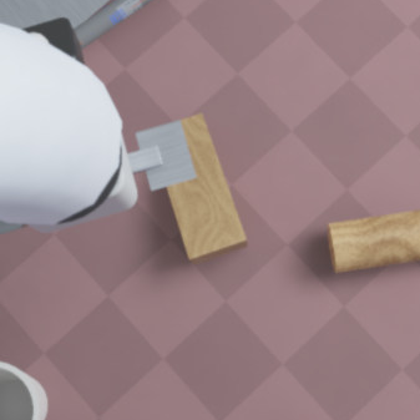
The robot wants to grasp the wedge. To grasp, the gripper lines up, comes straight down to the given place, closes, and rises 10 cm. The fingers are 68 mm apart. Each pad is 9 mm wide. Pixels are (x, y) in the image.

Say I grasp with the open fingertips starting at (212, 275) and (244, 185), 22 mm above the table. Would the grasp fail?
Yes
